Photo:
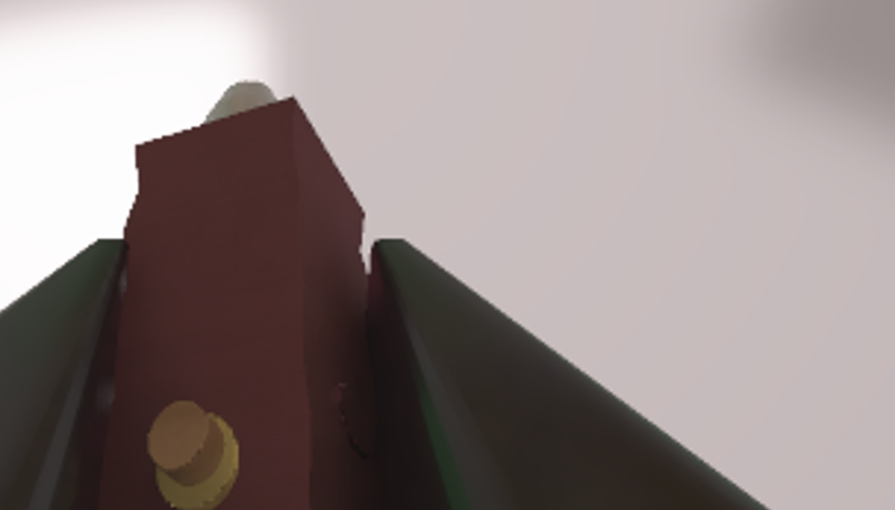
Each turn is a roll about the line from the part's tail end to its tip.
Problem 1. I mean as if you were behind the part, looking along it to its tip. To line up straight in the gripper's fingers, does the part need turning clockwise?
yes
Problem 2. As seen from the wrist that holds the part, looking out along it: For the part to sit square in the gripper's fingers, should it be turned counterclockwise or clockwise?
clockwise
